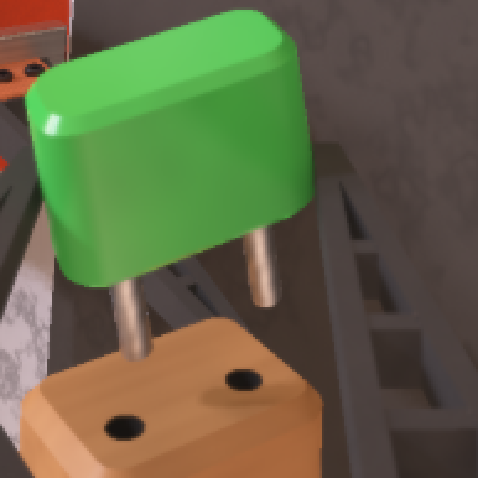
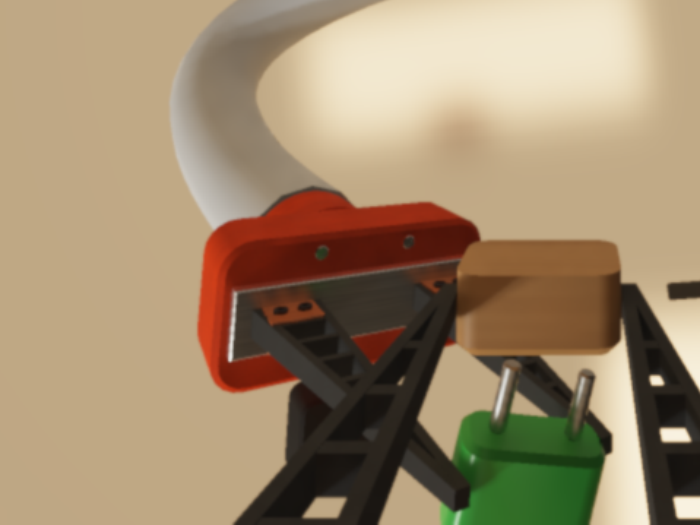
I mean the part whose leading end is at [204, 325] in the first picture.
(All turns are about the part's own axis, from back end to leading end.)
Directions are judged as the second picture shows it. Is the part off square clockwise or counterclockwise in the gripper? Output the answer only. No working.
clockwise
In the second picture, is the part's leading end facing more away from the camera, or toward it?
toward
